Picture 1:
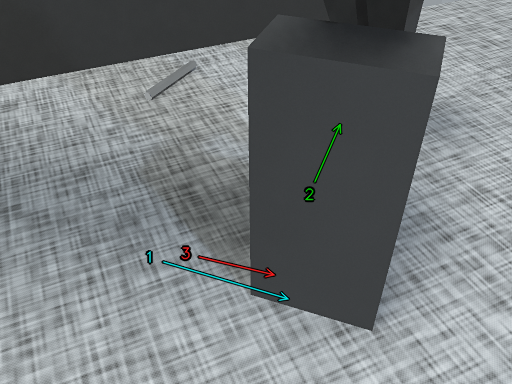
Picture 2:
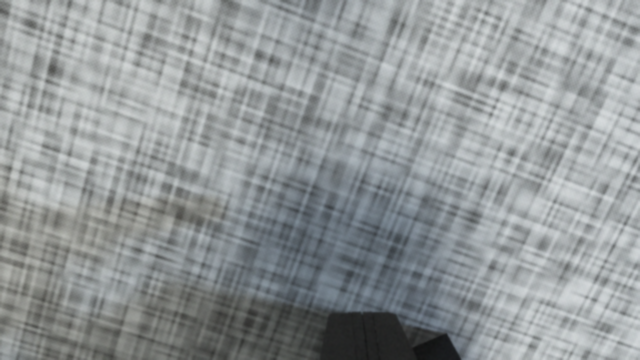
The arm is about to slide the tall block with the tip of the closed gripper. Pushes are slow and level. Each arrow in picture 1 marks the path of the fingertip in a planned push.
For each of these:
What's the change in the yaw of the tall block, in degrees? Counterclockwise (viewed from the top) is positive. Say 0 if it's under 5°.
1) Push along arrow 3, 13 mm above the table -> 14
